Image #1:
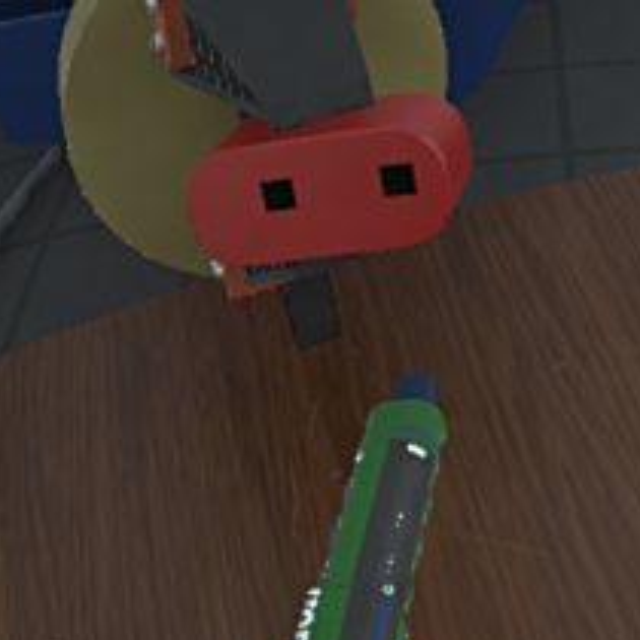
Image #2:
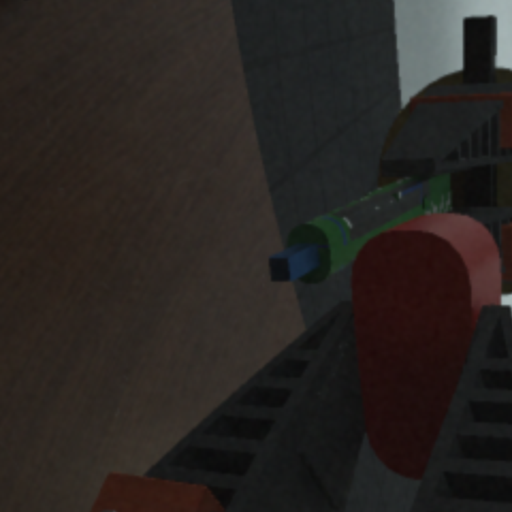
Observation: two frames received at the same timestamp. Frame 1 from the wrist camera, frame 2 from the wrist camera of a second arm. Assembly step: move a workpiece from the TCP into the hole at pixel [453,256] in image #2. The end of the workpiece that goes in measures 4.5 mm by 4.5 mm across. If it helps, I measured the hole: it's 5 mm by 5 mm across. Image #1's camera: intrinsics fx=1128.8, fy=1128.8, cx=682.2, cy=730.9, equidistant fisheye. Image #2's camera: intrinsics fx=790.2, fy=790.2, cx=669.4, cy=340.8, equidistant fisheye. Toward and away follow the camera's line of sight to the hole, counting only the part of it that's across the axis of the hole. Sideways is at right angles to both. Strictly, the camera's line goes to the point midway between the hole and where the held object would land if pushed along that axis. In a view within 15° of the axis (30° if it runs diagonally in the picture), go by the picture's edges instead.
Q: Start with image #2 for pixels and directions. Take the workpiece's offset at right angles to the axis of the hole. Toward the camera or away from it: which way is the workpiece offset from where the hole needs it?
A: Away
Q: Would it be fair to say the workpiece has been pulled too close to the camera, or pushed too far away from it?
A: pushed
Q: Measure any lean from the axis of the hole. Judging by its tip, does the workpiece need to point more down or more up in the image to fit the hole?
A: up
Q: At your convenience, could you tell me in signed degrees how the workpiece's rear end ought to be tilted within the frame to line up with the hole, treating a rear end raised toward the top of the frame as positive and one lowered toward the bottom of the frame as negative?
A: -2°
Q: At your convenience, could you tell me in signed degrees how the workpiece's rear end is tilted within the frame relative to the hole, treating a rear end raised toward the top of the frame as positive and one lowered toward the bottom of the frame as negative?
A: +2°
